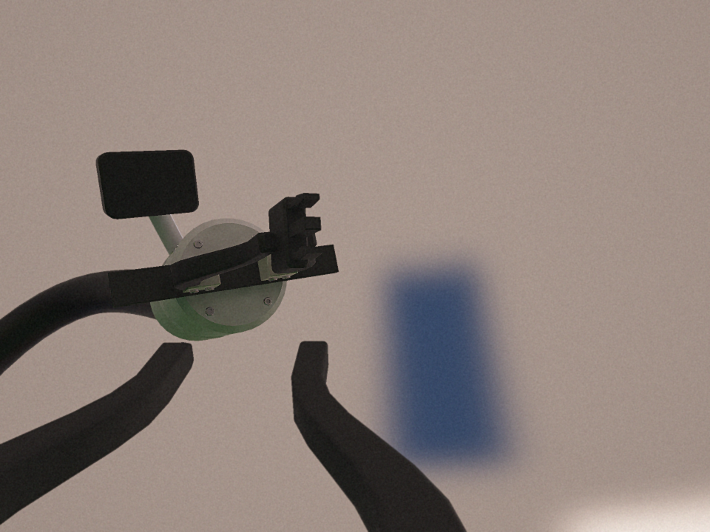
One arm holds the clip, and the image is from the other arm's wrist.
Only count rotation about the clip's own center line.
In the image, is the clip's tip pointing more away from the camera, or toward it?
Toward
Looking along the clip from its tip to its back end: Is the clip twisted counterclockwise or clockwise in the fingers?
Clockwise
